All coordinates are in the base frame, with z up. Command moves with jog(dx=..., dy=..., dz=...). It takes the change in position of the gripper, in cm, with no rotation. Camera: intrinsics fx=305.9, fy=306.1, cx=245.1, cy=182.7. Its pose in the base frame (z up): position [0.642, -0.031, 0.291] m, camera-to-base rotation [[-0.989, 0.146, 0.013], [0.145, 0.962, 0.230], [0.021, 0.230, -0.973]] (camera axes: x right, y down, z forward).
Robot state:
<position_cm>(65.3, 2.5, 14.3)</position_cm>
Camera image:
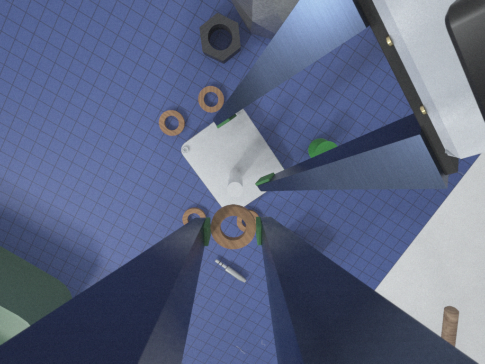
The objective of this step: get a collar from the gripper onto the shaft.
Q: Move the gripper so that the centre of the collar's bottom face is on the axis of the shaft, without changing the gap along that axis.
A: jog(dx=0.0, dy=0.0, dz=0.0)

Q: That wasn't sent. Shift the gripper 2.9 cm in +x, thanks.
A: jog(dx=2.9, dy=0.0, dz=0.0)
